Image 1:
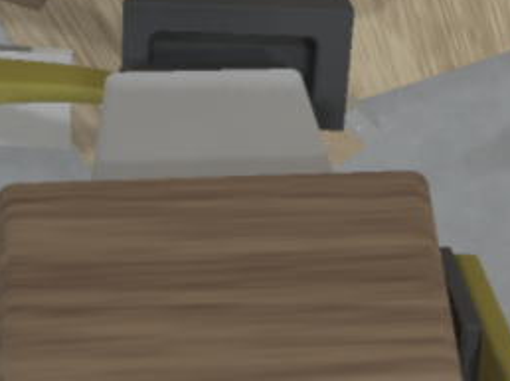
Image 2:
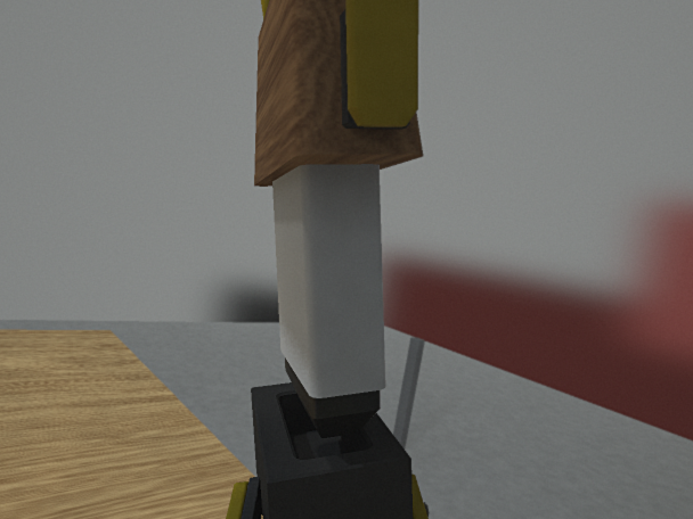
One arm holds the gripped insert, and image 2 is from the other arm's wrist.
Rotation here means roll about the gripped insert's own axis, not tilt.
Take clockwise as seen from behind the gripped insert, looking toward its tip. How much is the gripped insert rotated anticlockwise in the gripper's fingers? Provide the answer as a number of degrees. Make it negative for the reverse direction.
0
